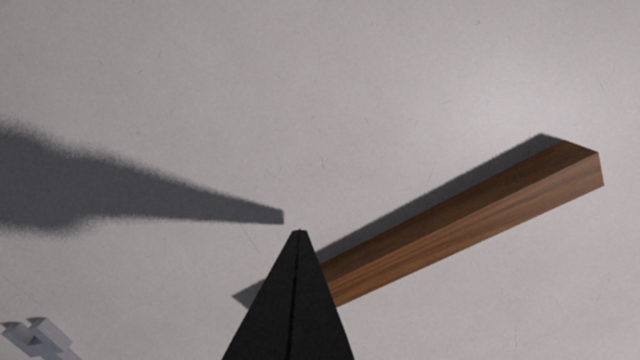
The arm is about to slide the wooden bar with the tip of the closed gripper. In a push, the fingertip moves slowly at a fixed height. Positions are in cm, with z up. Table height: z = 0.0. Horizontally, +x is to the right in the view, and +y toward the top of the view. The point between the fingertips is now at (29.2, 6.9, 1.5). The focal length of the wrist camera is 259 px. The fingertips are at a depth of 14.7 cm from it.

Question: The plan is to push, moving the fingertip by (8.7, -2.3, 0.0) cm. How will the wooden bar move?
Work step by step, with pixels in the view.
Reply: The push goes from (300, 235) to (444, 263).
In the view, it goes mostly right.
The center of mass is at (398, 251). Projected to the push's height, it's at (400, 257).
The push's line passes through the center of mass.
Pushing right, through the center of mass, slides it with almost no turn.
Answer: It slides along with almost no turn.

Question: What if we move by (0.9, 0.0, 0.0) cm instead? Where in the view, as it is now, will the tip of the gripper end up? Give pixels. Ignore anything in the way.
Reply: (316, 235)
